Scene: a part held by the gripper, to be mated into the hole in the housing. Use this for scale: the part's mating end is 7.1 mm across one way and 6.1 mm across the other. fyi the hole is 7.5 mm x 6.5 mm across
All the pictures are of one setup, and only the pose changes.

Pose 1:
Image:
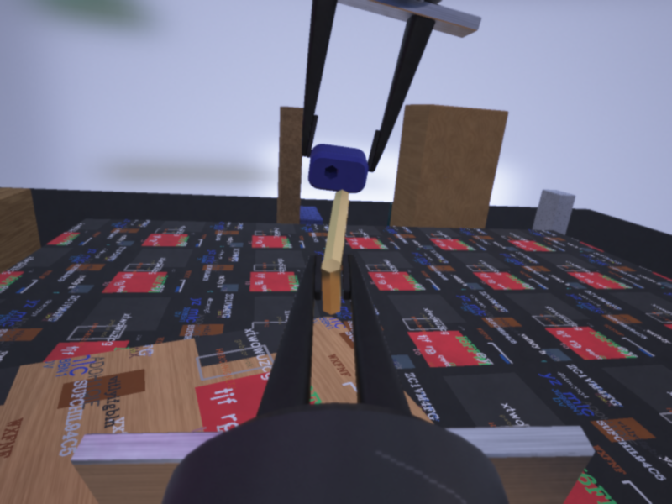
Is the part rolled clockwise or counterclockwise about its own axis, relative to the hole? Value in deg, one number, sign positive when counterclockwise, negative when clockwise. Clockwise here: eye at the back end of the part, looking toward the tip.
9
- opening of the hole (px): (331, 172)
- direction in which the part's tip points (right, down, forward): [0.09, -0.64, 0.76]

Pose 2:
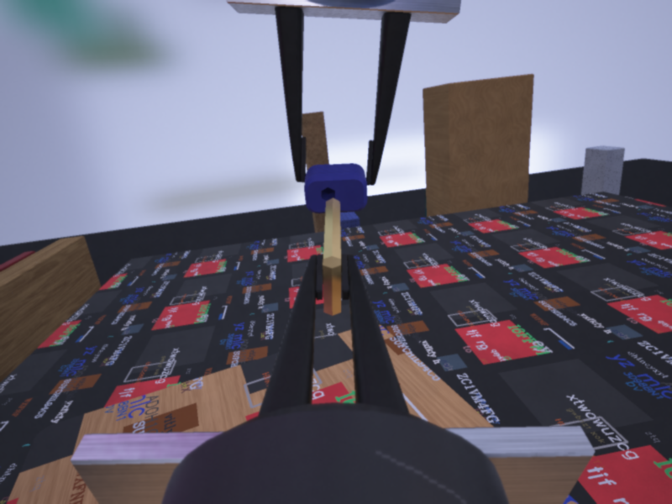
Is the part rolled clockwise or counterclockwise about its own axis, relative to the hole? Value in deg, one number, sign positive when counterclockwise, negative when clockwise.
-2
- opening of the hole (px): (328, 194)
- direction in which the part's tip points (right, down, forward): [0.00, -0.55, 0.83]

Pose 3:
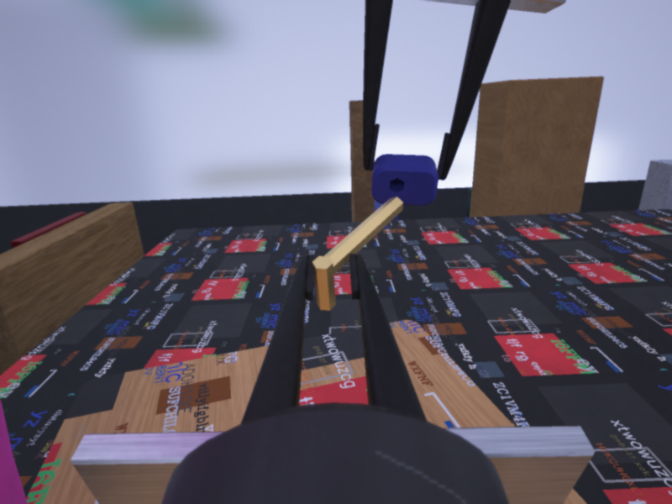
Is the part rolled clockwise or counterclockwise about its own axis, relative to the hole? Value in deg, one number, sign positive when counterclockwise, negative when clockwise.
0
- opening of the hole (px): (396, 185)
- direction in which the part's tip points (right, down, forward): [0.61, -0.54, 0.59]

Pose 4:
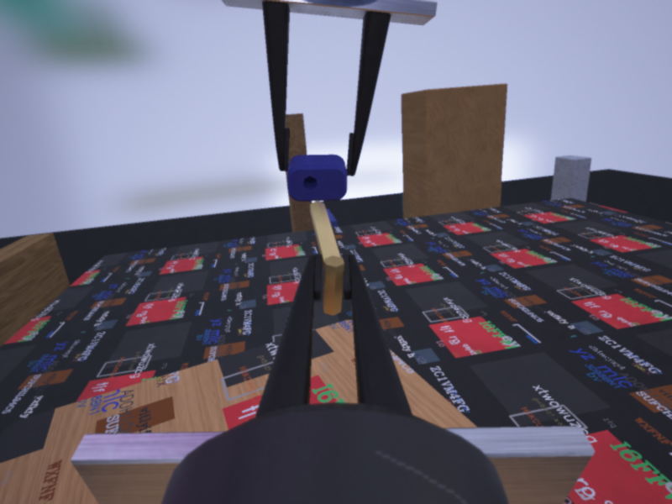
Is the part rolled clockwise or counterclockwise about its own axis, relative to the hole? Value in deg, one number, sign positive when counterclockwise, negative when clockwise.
-3
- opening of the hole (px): (310, 183)
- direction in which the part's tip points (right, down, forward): [-0.16, -0.53, 0.84]

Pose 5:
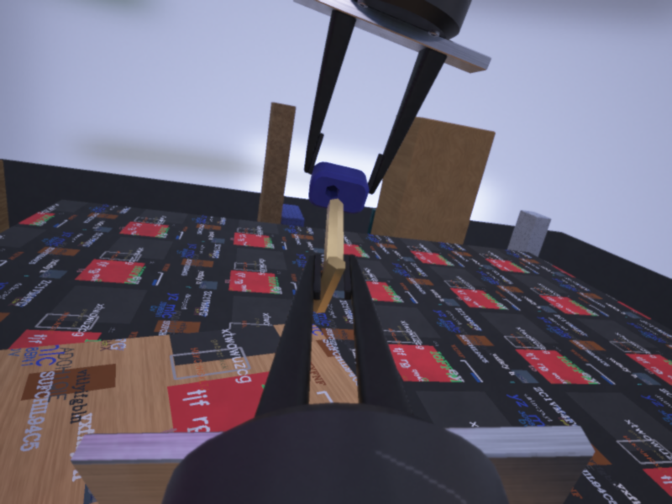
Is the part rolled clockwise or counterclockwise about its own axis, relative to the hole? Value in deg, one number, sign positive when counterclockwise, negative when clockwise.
-6
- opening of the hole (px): (332, 191)
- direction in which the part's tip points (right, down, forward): [0.01, -0.55, 0.84]

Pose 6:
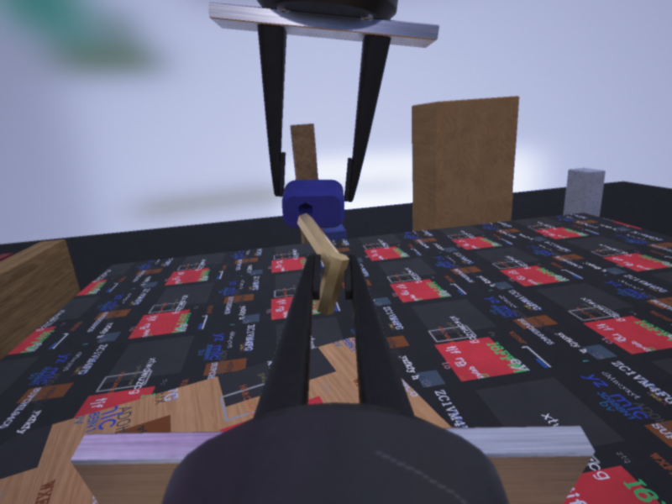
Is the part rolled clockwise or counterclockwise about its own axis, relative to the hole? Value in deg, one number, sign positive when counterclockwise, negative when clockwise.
-17
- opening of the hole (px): (305, 209)
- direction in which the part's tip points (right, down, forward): [-0.29, -0.38, 0.88]

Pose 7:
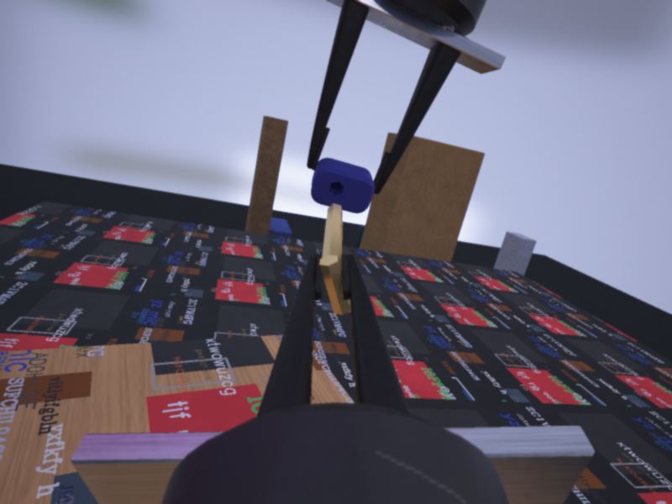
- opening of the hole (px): (336, 188)
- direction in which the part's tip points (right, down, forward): [0.03, -0.50, 0.87]

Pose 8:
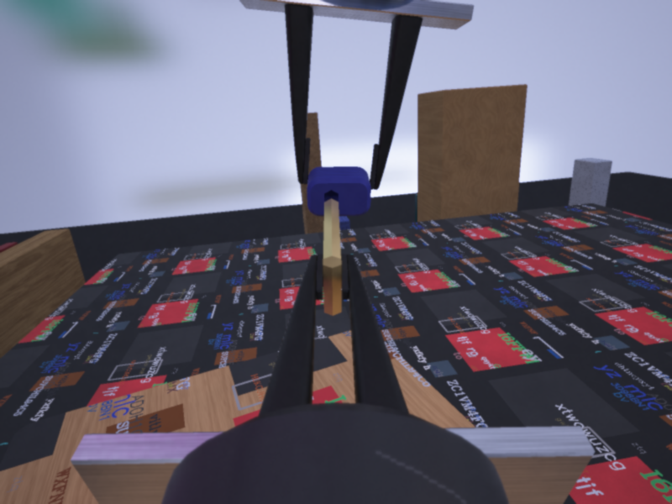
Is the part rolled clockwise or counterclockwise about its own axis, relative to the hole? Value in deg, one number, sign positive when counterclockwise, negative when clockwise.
0
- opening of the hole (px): (331, 197)
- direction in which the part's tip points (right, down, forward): [-0.01, -0.54, 0.84]
